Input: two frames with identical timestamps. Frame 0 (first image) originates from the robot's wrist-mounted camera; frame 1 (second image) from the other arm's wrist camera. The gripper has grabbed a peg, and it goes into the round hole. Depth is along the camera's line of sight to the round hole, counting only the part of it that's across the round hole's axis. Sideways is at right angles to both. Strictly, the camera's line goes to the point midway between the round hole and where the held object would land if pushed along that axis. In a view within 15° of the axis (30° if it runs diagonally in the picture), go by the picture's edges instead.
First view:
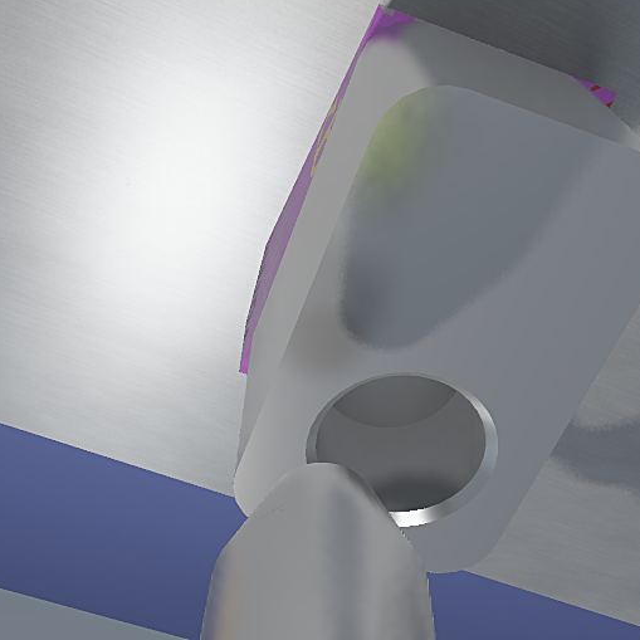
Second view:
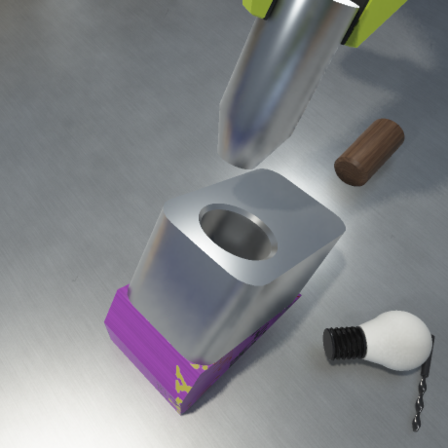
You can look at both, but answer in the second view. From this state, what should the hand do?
Swing the peg's back end 2° closer to the camera, pivoting on its tip. Shift the peg 15.3 mm right and 10.0 mm closer to the camera. Then guide it straight in.

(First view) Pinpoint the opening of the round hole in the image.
(401,453)

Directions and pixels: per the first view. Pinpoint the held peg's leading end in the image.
(322,506)

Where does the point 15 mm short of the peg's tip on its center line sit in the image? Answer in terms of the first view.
(320,573)

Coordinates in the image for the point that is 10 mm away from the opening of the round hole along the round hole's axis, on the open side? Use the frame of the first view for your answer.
(406,487)

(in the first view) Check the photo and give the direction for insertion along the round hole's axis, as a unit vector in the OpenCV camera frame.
[0.00, -0.44, 0.90]

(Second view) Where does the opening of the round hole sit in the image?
(238,230)

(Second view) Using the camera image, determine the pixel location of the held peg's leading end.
(236,158)

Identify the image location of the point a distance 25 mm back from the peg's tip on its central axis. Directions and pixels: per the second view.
(262,104)

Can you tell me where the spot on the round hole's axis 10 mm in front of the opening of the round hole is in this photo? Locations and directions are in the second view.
(248,213)

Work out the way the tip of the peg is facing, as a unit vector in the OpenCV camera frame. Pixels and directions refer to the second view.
[-0.31, 0.77, 0.56]

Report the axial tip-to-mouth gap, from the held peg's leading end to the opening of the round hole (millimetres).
25.6

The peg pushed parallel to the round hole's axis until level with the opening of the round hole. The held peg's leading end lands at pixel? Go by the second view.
(213,204)

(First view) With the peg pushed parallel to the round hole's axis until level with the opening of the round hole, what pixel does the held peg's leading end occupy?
(321,413)

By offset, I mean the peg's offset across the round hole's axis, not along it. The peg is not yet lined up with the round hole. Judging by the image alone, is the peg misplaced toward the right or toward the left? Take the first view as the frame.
Toward the left
